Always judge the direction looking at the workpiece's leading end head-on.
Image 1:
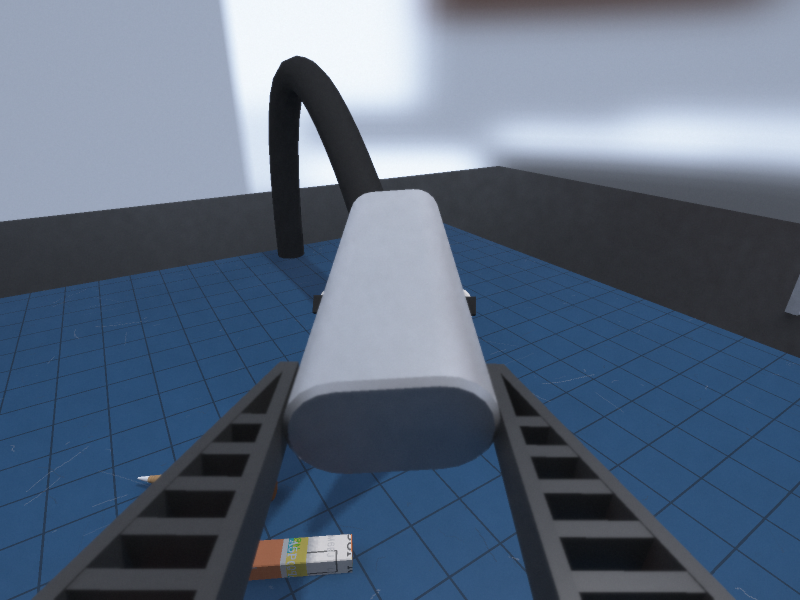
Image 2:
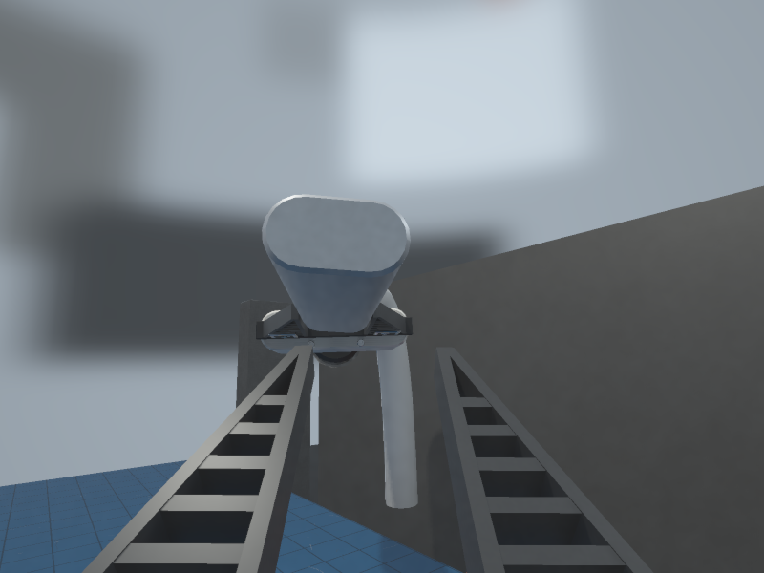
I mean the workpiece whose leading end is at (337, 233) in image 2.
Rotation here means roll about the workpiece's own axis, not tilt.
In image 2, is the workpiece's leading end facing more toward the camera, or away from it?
Toward
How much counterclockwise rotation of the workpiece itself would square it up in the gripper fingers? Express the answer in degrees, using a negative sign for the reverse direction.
5
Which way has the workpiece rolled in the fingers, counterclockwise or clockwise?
Clockwise
